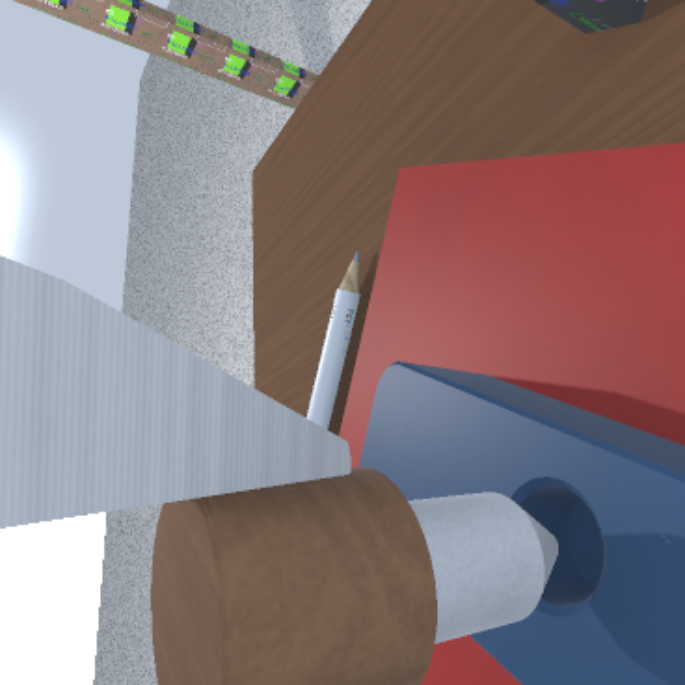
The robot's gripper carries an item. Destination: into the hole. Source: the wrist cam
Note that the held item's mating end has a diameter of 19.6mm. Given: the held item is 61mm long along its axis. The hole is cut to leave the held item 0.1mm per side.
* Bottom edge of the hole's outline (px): [557, 607]
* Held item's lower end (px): [548, 546]
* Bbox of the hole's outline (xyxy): [506, 485, 597, 606]
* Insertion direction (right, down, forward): [0.83, 0.14, 0.54]
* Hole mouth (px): [548, 544]
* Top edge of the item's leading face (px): [545, 532]
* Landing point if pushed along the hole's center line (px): [553, 545]
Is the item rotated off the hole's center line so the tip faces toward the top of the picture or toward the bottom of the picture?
Up
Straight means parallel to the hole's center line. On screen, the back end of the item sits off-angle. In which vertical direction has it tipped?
Down
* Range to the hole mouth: 11.4 cm
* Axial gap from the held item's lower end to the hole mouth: 1.4 mm
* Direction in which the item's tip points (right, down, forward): [0.85, 0.05, 0.53]
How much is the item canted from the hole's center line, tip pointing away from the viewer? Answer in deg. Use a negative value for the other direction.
-2
